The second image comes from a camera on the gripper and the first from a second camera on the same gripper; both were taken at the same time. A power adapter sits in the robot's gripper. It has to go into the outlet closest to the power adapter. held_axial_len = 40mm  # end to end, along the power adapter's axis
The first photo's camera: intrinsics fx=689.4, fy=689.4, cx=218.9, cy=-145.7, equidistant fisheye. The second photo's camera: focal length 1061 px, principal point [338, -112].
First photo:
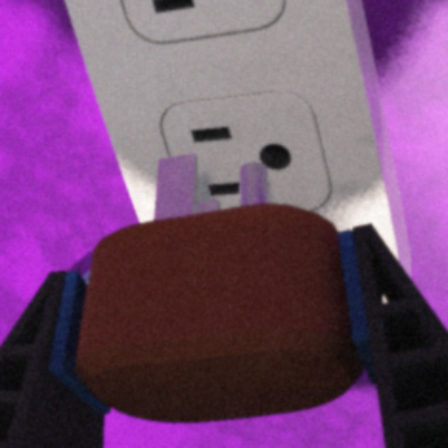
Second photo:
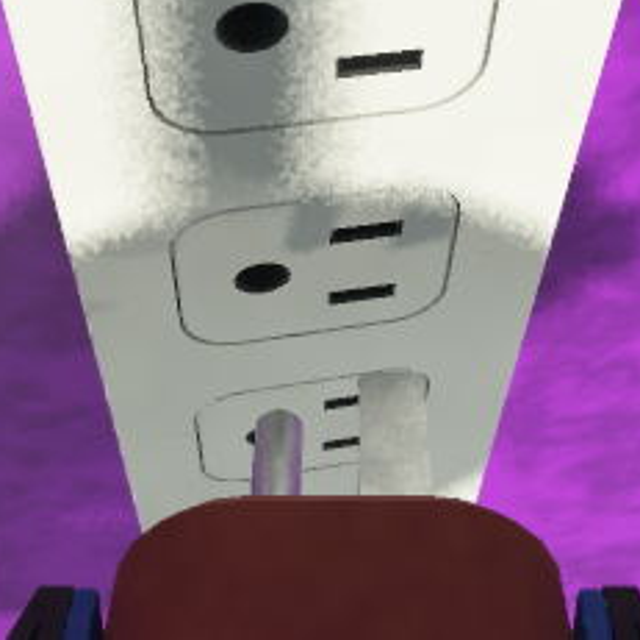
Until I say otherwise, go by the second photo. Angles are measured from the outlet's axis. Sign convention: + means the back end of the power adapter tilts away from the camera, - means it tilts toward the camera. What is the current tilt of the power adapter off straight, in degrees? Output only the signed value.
-19
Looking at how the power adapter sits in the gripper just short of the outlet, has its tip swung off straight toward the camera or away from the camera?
Its tip has swung 19° away from the camera.
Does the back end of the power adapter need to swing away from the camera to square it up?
Yes
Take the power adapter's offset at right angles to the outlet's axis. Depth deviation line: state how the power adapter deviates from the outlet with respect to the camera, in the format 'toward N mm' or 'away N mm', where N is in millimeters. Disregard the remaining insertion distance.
away 5 mm
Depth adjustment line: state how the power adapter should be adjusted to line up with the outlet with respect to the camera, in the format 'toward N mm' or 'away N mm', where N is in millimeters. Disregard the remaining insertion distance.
toward 5 mm
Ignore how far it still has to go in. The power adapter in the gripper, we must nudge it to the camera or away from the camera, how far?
To the camera, 5 mm.
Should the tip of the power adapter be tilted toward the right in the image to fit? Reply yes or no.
no
